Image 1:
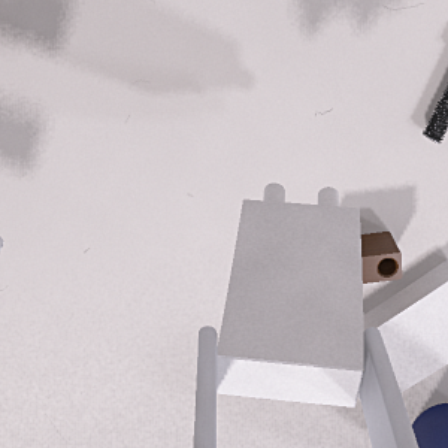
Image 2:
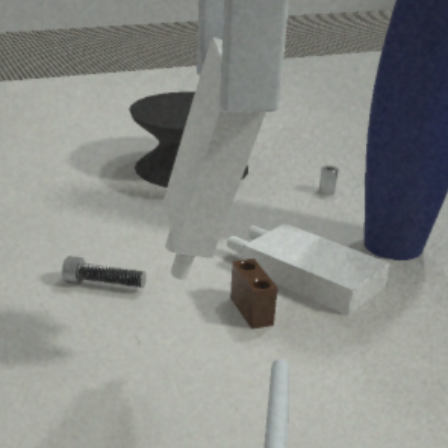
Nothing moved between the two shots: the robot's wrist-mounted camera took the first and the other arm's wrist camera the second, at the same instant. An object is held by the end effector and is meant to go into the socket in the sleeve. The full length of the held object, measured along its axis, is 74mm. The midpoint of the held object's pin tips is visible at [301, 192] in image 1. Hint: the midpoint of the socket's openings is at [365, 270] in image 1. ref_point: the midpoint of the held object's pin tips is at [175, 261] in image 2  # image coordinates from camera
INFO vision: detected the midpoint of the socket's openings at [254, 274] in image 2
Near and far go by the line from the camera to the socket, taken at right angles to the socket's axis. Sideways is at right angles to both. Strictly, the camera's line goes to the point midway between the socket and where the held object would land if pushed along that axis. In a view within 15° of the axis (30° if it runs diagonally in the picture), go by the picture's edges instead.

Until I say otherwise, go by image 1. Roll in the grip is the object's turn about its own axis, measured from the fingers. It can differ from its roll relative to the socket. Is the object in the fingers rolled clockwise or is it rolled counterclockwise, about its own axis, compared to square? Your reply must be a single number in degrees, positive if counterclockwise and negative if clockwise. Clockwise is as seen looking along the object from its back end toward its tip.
1
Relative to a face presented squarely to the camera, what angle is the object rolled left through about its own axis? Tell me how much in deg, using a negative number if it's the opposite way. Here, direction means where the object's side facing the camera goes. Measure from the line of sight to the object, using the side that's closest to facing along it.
-1
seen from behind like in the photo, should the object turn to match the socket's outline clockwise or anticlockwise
anticlockwise
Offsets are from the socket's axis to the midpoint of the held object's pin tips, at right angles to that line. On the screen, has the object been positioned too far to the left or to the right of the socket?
It has been positioned too far to the left.
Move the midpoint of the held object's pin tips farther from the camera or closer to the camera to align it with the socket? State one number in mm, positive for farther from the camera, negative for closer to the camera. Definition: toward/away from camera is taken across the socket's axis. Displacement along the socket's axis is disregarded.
45.7
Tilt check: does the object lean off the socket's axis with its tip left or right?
Right
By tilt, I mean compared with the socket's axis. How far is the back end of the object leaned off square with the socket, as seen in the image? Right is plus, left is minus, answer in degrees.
-12°
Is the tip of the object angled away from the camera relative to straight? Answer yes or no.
no
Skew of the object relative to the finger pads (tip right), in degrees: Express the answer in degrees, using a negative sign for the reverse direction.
8
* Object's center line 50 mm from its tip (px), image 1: [294, 308]
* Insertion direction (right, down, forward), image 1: [0.15, -0.49, 0.86]
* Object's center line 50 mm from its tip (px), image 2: [217, 135]
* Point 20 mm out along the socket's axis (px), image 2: [257, 231]
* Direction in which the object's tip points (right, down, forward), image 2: [-0.28, 0.73, 0.62]
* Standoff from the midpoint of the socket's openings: 24.2 mm
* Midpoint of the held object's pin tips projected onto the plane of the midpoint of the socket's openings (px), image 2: [175, 317]
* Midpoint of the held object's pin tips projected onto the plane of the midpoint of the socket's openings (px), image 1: [293, 166]
